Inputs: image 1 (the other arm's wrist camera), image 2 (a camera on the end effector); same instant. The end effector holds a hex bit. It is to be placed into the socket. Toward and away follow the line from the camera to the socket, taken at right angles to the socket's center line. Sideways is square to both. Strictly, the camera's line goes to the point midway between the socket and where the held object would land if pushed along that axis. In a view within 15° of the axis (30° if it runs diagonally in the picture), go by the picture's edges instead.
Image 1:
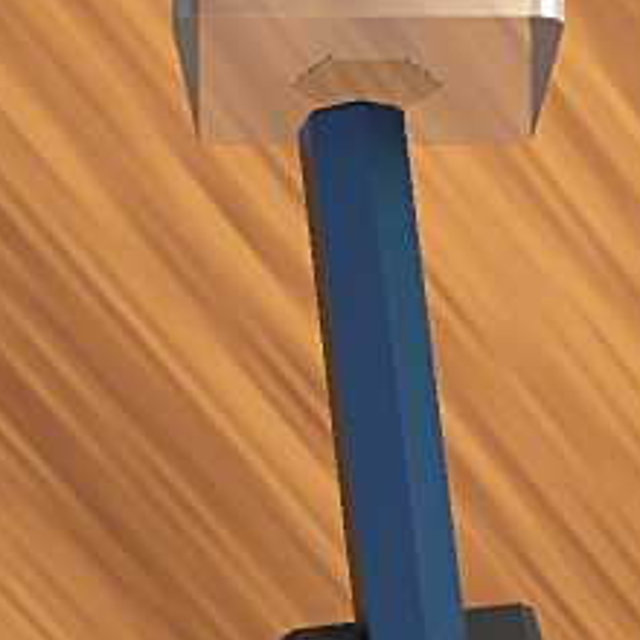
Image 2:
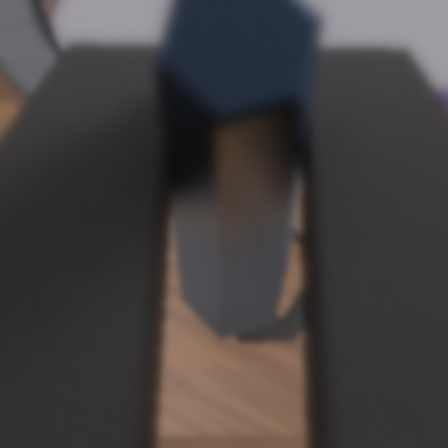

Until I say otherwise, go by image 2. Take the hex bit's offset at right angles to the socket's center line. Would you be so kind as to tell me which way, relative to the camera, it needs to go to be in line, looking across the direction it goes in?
Away from the camera

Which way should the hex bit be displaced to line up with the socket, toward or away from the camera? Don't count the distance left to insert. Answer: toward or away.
away

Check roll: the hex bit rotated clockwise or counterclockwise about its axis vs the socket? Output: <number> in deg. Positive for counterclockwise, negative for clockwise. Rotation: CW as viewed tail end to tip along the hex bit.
17

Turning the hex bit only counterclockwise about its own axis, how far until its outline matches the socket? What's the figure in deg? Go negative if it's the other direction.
-17

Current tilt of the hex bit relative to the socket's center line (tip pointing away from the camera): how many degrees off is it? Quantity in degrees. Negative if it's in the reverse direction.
7

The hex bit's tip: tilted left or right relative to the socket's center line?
Left

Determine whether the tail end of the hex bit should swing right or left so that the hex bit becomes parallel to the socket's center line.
Left
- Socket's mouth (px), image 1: (366, 86)
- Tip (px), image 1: (349, 115)
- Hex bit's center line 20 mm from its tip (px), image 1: (385, 425)
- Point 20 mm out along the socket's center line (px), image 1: (366, 398)
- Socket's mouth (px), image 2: (254, 259)
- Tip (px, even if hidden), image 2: (234, 284)
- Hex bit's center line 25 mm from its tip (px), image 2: (236, 208)
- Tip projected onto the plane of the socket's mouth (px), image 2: (236, 288)
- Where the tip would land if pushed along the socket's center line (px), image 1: (349, 96)
